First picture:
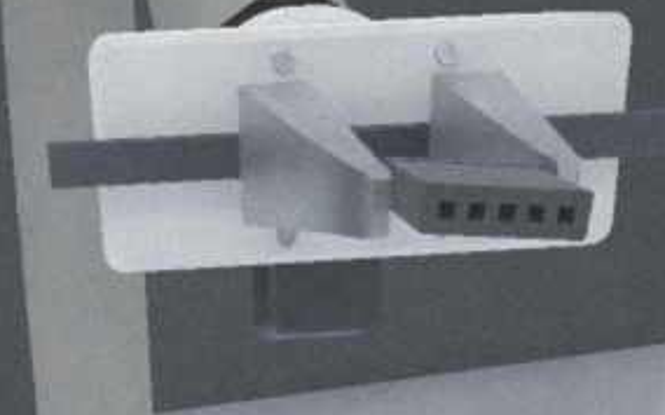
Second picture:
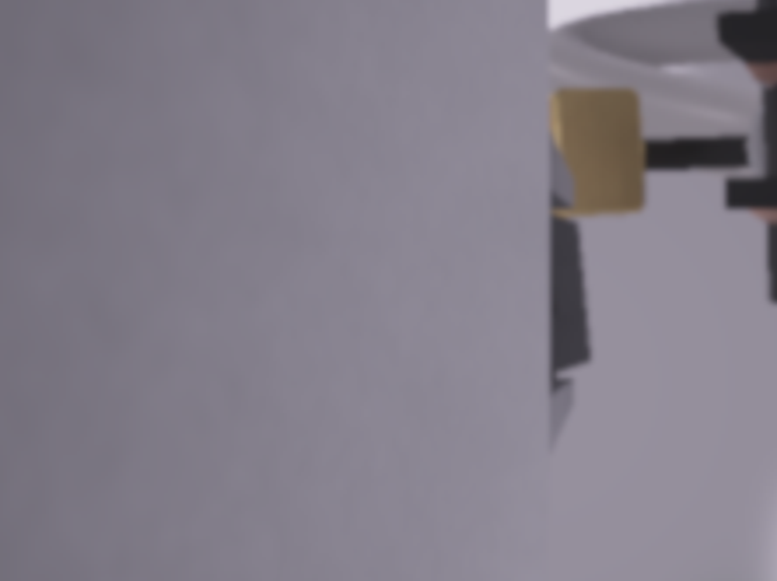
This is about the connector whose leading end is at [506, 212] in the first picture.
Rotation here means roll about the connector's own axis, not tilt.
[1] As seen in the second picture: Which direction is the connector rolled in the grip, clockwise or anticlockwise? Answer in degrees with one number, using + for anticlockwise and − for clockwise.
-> 6
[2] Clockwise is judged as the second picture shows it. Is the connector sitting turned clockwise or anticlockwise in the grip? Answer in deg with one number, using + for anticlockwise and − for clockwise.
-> 6
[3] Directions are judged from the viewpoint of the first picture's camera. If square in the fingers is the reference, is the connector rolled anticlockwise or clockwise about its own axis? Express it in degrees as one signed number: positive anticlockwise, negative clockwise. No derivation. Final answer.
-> -6
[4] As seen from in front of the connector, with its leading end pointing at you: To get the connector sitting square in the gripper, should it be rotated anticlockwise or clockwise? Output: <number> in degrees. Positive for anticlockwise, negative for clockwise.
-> 6
